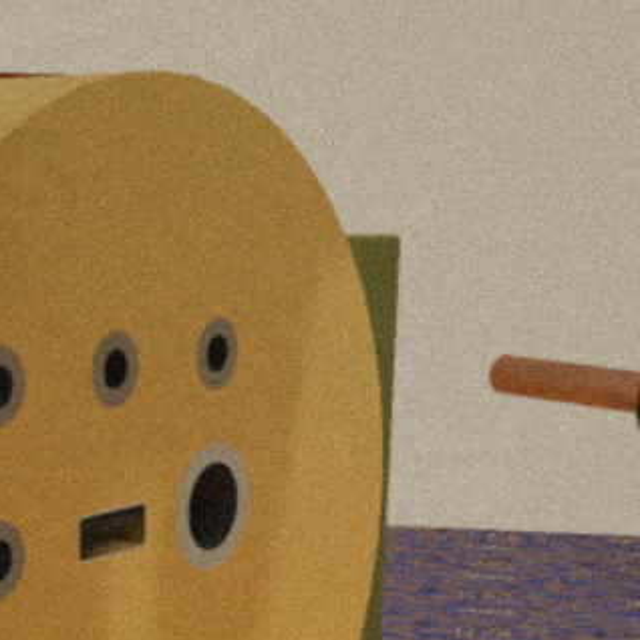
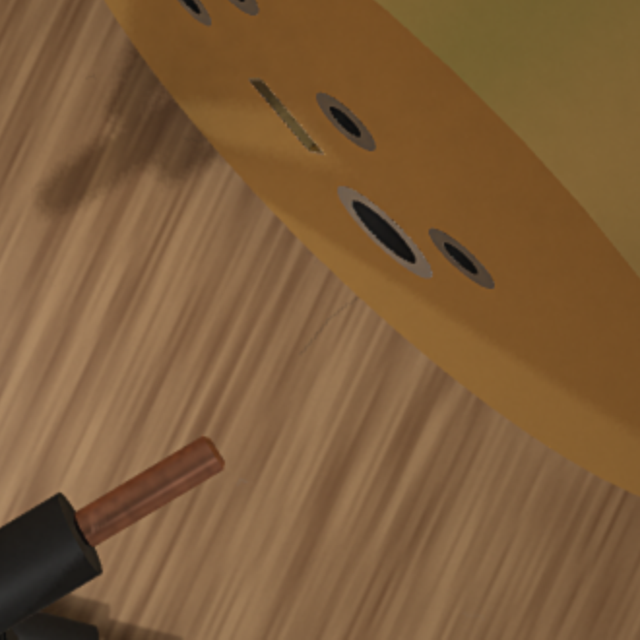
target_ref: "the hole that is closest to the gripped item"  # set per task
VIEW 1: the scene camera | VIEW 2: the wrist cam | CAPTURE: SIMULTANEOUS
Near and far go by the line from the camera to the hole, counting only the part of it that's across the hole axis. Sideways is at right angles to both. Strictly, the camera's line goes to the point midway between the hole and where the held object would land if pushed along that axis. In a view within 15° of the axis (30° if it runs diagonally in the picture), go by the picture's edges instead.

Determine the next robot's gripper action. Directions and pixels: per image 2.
Swing the gripped item's rear end 8° toward the bottom of the picture, pivoting on its tip. Shift the gripped item 0.8 mm toward the bottom of the picture. Then guide it straight in.
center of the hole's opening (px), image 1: [217, 353]
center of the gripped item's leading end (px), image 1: [496, 373]
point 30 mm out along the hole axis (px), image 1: [460, 369]
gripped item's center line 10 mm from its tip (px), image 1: [585, 385]
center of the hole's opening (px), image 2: [460, 258]
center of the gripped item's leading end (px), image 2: [217, 449]
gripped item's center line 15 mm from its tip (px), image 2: [102, 518]
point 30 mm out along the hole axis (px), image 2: [253, 430]
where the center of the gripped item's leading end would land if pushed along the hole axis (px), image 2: [455, 251]
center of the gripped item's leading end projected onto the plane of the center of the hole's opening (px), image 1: [212, 353]

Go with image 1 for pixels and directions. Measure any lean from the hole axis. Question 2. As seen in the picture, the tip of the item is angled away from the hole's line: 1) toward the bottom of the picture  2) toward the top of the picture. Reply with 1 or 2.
2

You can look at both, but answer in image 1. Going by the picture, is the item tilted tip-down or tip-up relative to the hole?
tip-up
